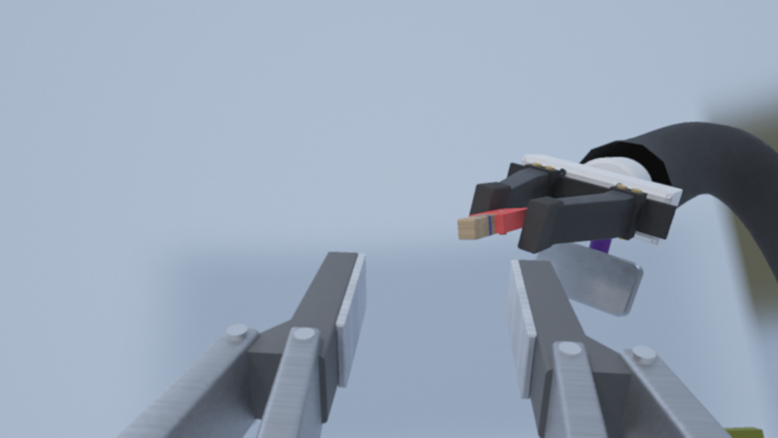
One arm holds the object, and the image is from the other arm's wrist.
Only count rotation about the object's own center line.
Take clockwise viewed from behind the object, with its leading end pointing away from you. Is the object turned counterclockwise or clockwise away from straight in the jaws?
Clockwise
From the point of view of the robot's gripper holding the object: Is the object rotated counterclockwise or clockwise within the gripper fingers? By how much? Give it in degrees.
19° clockwise
